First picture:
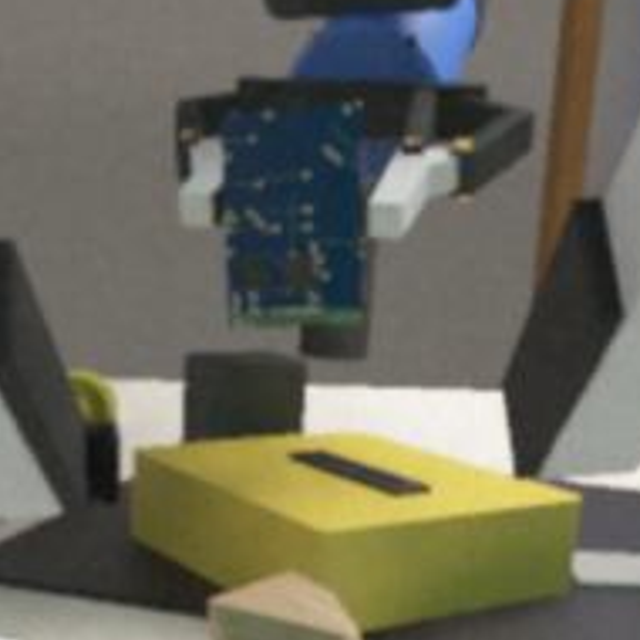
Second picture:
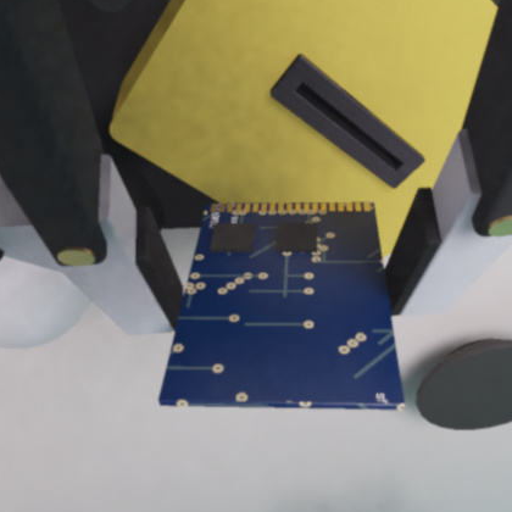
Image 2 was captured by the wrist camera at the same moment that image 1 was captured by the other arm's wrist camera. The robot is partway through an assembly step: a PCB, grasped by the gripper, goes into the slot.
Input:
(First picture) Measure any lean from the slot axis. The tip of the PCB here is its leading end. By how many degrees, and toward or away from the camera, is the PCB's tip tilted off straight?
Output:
5 degrees, toward the camera.
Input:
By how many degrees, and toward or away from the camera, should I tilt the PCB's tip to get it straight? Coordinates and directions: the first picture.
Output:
5 degrees, away from the camera.
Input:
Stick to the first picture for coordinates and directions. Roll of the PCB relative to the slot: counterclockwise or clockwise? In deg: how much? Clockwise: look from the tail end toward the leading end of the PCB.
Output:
41° counterclockwise
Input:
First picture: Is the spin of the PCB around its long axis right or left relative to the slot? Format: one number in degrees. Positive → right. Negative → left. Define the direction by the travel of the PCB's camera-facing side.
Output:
+41
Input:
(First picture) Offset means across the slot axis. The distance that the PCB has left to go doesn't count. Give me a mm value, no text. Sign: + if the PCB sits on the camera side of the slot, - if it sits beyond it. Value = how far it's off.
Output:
-7.8
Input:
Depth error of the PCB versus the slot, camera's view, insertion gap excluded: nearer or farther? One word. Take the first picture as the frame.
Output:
farther
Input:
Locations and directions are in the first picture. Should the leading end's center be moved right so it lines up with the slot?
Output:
Yes
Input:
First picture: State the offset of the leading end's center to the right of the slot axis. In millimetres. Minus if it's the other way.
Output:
-20.1
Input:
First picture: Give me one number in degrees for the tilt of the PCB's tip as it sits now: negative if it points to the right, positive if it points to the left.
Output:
-5°
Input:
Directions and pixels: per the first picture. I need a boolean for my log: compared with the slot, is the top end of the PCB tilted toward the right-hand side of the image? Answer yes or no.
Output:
no
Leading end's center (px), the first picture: (295, 325)
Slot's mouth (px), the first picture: (356, 467)
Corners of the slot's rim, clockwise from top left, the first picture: (310, 453), (318, 453), (406, 482), (398, 483)
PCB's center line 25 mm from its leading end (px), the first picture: (293, 236)
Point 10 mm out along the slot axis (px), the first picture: (358, 433)
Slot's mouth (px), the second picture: (352, 130)
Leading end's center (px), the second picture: (289, 205)
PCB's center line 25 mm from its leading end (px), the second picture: (286, 271)
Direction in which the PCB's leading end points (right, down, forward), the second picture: [0.06, -0.71, 0.70]
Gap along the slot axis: 38.6 mm
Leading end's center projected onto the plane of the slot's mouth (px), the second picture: (279, 124)
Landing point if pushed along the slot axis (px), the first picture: (288, 457)
